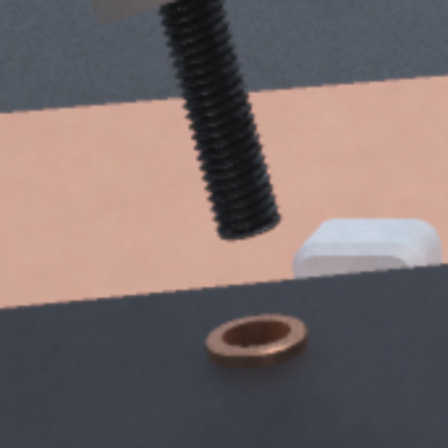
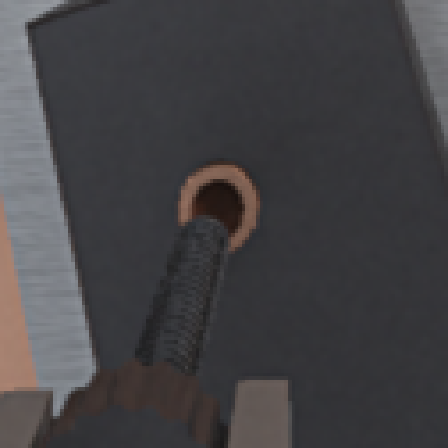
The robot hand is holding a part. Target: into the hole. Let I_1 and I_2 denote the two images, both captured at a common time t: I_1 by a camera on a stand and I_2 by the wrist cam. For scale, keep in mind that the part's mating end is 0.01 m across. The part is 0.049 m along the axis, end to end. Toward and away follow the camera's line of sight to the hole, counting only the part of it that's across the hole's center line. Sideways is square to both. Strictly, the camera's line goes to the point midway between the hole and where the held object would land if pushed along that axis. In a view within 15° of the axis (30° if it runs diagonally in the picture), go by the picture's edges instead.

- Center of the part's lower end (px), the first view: (250, 228)
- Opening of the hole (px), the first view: (256, 333)
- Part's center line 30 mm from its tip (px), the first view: (198, 36)
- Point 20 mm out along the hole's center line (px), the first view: (242, 206)
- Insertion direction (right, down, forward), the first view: [0.07, 0.97, 0.22]
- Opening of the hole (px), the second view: (217, 210)
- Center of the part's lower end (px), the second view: (202, 244)
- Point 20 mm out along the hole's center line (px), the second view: (195, 261)
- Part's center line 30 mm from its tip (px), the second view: (161, 383)
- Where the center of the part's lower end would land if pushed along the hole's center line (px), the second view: (220, 203)
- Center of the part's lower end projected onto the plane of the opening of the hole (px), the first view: (261, 335)
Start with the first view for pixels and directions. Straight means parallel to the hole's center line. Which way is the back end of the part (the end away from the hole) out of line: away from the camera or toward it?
Away from the camera
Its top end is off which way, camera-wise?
Away from the camera.
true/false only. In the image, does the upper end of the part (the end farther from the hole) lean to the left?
true
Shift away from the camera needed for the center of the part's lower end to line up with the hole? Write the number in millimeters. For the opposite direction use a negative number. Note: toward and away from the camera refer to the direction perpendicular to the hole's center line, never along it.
1.0
